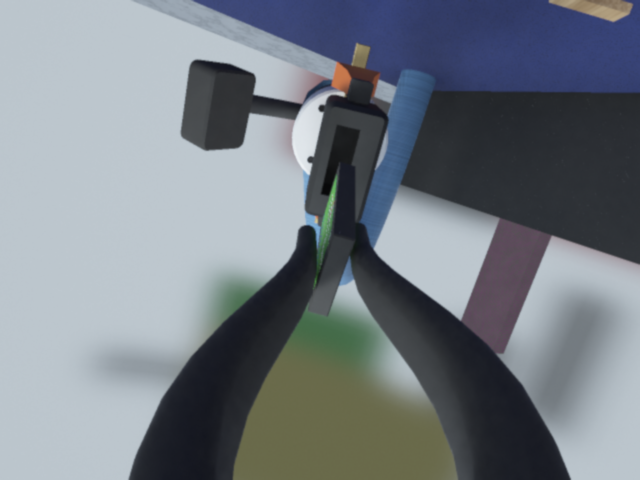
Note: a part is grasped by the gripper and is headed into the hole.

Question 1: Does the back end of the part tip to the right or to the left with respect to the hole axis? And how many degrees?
Left, 4°

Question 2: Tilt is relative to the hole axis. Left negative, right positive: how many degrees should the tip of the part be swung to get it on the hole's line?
-4°

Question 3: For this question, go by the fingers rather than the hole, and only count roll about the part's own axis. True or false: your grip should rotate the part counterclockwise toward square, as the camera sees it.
True

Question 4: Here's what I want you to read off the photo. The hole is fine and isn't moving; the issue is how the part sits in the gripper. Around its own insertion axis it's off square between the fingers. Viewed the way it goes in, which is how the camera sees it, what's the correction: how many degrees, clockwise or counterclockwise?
18 degrees counterclockwise

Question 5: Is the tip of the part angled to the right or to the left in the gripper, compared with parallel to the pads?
Right

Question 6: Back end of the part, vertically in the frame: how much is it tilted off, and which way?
6°, down

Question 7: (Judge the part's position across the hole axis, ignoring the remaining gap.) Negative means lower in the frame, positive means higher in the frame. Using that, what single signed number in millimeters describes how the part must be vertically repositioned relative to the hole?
+8.7 mm

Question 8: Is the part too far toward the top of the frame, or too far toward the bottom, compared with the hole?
Too far toward the bottom
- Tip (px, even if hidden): (337, 195)
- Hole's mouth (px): (340, 163)
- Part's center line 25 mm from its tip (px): (335, 219)
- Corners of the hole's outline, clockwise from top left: (337, 124), (360, 130), (342, 198), (320, 194)
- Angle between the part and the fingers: 7°
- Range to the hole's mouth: 22.1 cm
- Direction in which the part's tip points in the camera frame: [0.07, -0.48, 0.87]
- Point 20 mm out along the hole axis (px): (341, 173)

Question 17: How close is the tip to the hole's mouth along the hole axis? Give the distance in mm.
Unclear when looking along the axis: probably 8 to 31 mm. A side view would settle it.
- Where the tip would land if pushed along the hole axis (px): (336, 180)
